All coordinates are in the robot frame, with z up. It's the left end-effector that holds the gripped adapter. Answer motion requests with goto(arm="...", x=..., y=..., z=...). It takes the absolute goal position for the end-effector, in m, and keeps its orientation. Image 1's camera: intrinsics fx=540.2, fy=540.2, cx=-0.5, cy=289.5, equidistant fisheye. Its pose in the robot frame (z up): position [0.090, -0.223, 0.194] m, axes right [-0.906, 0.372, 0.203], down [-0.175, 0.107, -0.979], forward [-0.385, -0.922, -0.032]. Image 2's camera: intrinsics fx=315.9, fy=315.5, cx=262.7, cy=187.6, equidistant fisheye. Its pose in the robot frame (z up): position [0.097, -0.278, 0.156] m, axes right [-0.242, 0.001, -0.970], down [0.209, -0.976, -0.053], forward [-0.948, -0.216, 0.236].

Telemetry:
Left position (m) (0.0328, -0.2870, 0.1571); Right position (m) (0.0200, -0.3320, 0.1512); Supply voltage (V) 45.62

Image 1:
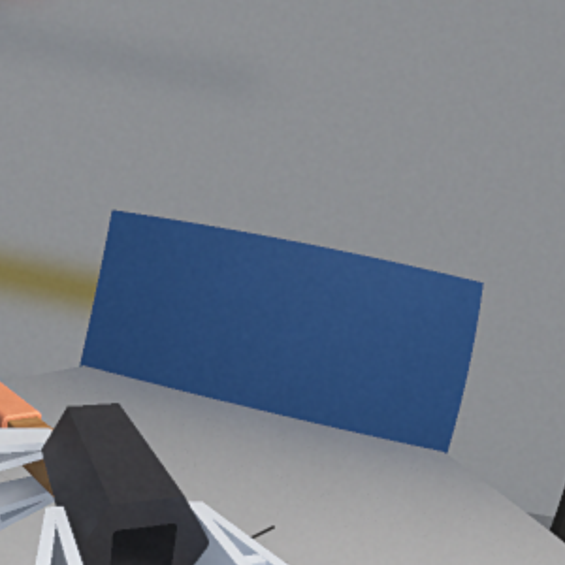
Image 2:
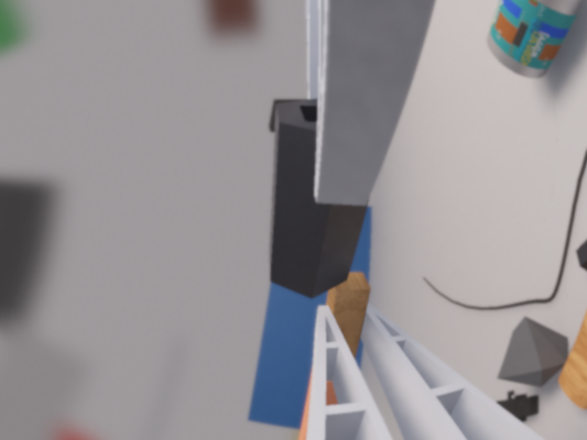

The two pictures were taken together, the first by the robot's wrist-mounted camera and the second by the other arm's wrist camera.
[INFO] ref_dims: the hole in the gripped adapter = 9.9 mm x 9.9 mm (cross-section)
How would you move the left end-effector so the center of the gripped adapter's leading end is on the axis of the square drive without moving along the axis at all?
goto(arm="left", x=0.0295, y=-0.2873, z=0.1453)
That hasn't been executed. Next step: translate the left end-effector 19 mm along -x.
goto(arm="left", x=0.0138, y=-0.2870, z=0.1571)
